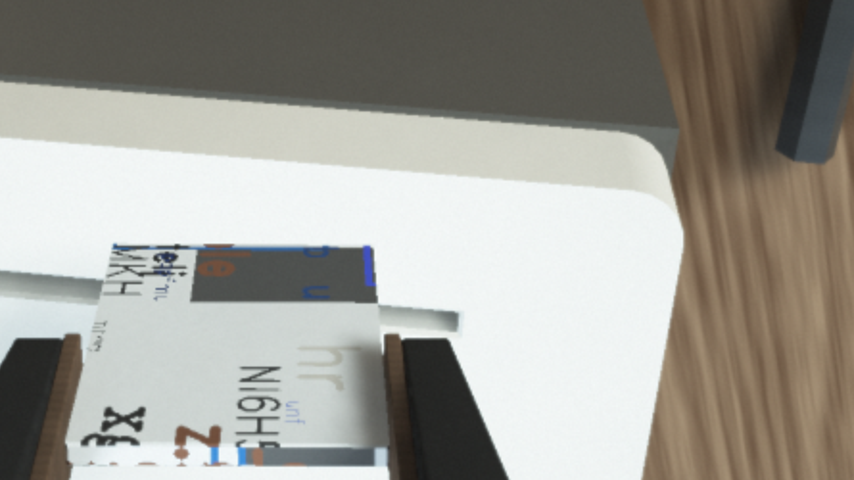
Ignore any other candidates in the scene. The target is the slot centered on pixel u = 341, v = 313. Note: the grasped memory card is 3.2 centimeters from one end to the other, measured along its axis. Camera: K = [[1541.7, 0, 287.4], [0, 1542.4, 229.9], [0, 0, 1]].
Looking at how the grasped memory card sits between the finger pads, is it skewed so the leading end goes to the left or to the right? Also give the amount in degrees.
1° right

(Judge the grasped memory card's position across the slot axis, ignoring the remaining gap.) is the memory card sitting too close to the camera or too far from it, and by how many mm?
too close to the camera, 13 mm

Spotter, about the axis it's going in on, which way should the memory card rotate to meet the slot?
Clockwise

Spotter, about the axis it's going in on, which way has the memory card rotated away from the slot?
Counterclockwise

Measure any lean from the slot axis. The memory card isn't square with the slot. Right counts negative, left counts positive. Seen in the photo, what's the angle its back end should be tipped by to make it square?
6°

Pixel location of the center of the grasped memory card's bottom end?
(243, 253)

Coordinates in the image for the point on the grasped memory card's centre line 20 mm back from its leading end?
(234, 369)

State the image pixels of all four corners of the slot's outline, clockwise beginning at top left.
(226, 293), (459, 314), (457, 334), (225, 313)

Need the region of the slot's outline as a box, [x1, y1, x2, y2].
[225, 293, 459, 334]

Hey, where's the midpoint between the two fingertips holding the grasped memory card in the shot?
(233, 367)

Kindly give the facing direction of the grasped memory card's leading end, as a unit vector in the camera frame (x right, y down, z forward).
[0.01, -0.46, 0.89]

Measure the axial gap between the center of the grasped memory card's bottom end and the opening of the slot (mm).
14

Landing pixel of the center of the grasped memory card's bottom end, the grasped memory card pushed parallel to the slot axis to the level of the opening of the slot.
(262, 186)

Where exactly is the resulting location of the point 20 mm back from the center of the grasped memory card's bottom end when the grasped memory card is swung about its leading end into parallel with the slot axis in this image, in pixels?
(209, 368)
